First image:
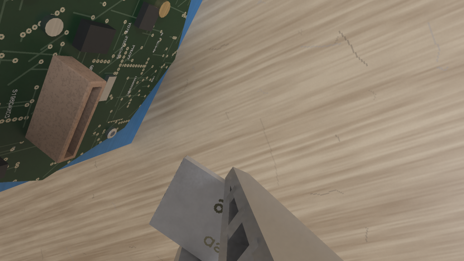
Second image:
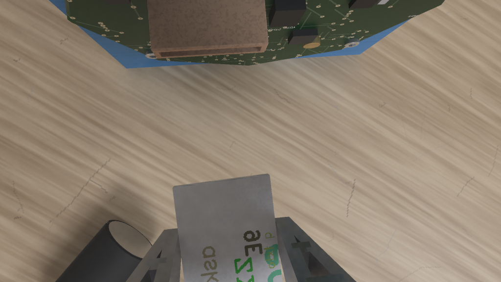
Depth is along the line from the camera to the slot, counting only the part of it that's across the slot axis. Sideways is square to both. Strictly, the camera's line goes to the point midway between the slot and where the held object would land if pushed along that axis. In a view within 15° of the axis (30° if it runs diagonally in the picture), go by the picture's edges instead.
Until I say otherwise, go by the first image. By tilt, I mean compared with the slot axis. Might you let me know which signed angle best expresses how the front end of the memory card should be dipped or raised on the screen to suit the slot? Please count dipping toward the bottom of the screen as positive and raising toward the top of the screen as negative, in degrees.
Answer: -3°
